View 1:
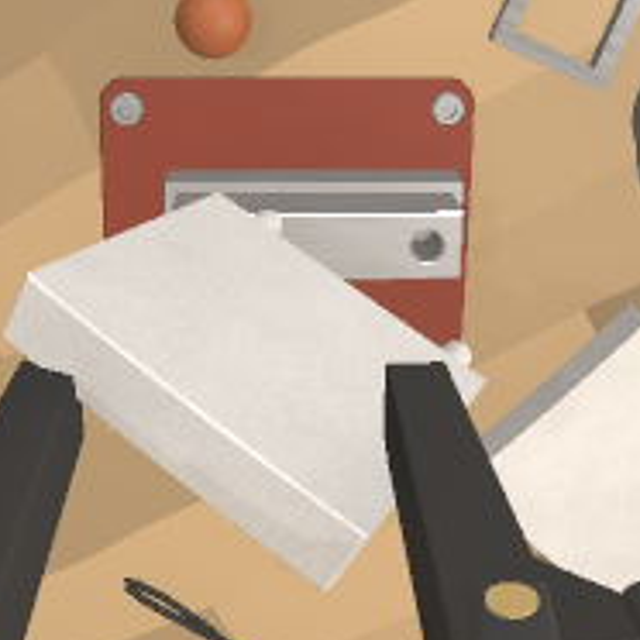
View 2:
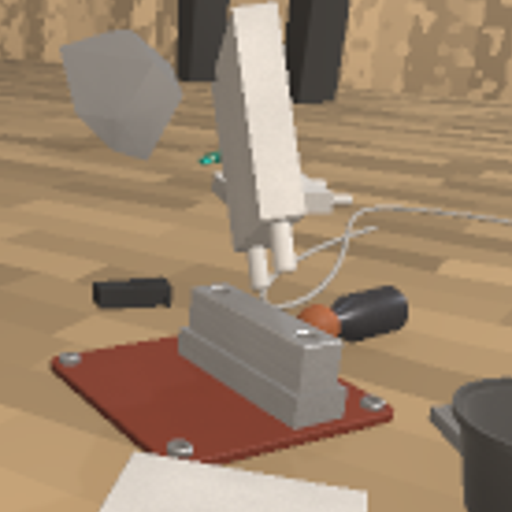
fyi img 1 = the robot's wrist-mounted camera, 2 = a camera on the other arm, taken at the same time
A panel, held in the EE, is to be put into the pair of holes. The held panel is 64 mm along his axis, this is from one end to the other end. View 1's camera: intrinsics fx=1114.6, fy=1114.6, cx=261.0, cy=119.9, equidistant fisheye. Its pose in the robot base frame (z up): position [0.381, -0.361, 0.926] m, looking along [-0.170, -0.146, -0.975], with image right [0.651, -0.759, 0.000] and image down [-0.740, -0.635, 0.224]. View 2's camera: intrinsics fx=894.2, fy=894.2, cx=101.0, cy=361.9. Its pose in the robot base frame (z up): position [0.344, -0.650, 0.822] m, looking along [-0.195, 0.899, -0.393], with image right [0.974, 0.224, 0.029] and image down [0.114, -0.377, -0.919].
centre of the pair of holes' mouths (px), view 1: (317, 247)
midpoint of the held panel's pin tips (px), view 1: (362, 288)
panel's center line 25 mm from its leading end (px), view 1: (301, 334)
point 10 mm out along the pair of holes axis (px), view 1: (320, 267)
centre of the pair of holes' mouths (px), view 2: (261, 311)
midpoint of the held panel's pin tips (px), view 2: (272, 281)
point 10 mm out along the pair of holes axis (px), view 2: (265, 277)
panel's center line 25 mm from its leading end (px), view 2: (259, 188)
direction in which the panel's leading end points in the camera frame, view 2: [0.13, 0.99, -0.03]
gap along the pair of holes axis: 11.3 mm
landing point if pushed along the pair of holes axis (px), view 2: (267, 321)
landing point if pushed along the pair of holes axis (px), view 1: (356, 265)
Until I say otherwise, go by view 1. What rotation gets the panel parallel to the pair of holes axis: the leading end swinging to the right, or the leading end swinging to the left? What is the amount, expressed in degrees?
25° left
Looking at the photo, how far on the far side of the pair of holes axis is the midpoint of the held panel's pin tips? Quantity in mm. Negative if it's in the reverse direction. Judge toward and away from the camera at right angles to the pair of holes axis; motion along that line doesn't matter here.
4.6
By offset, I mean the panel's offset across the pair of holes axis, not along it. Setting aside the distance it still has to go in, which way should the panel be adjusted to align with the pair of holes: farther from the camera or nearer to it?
Nearer
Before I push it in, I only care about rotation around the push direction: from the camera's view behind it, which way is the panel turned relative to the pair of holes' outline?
Clockwise
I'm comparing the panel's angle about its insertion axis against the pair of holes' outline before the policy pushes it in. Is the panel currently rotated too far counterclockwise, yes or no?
No.
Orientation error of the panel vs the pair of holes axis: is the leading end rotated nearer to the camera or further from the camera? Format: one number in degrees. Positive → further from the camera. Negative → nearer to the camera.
9
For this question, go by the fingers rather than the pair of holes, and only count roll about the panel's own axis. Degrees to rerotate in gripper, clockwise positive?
-29°
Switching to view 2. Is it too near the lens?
Yes
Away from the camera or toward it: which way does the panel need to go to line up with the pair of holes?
away
